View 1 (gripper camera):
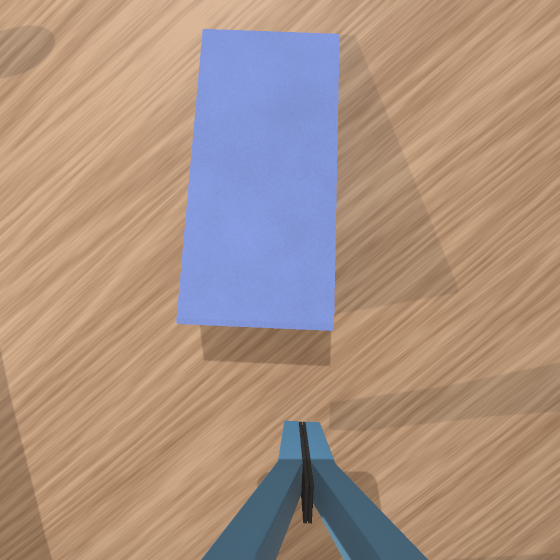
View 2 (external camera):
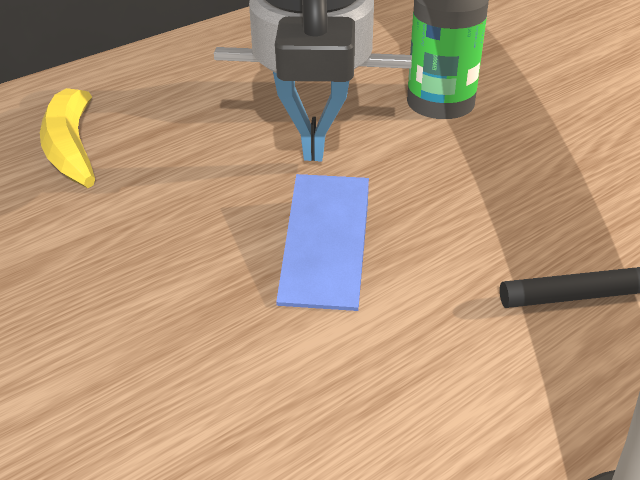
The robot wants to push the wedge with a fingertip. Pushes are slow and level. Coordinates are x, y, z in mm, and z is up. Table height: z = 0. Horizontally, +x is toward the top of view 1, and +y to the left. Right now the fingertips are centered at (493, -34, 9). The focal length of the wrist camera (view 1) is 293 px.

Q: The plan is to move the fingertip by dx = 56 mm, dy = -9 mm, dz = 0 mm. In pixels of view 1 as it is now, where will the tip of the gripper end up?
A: (326, 287)

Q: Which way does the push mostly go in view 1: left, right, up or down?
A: up

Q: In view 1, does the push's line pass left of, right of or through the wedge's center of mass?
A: Right of it

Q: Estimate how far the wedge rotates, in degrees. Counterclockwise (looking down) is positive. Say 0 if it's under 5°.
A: 9

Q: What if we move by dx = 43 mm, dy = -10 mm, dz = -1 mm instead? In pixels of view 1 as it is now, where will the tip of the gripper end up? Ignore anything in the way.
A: (328, 321)

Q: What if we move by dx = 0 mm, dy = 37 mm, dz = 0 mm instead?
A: (202, 435)
